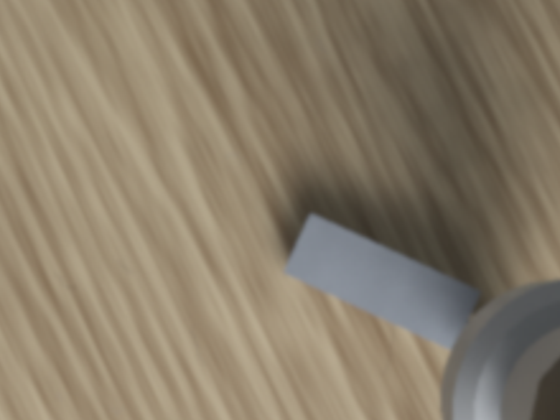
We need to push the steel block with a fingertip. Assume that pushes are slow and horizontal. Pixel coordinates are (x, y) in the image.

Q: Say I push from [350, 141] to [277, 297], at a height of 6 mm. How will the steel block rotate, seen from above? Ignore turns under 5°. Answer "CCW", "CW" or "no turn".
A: CCW
